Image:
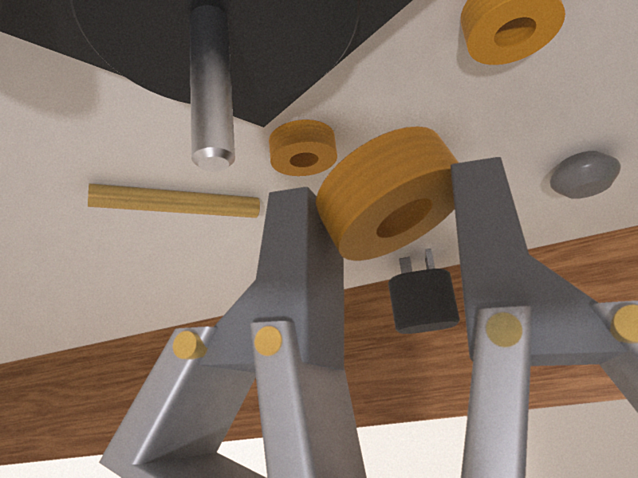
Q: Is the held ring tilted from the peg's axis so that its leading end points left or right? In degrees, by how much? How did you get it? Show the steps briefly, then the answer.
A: Leading end at (378, 177)
10 mm back along its center line: (404, 219)
If it were straight, that would be at (386, 226)
The difference has a component of 18.4 px right
At about 5.56 px/mm, that's 18.4 / 5.56 = 3.3 mm
Its tail end leans asin(3.3 / 10) = 19° that way, so its leading end points left
Answer: 19° left
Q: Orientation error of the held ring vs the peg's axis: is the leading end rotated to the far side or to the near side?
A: far side
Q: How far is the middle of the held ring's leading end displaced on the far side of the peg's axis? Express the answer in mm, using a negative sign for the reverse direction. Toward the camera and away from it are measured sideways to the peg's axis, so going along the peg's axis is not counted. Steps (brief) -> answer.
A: Leading end at (378, 177), peg at (213, 164)
Gap along the axis ≈ 7.7 mm
Pushed straight on, it lands at (372, 141)
Its miss has a component of 8.0 px to the near side
Scale that way ≈ 2.68 px/mm
Offset = 8.0 / 2.68 = 3.0 mm
Answer: -3.0
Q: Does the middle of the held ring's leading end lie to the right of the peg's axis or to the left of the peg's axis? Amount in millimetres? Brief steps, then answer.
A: Leading end at (378, 177), peg at (213, 164)
Gap along the axis ≈ 7.7 mm
Pushed straight on, it lands at (372, 141)
Its miss has a component of 160.0 px right
Scale that way ≈ 5.16 px/mm
Offset = 160.0 / 5.16 = 31.0 mm
Answer: 31.0 mm right
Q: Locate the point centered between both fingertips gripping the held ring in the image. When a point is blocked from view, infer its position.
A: (389, 199)
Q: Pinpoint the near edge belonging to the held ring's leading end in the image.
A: (383, 132)
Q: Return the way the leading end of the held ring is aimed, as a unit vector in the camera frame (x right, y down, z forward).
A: [-0.43, -0.80, 0.42]
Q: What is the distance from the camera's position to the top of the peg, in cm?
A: 9.9 cm
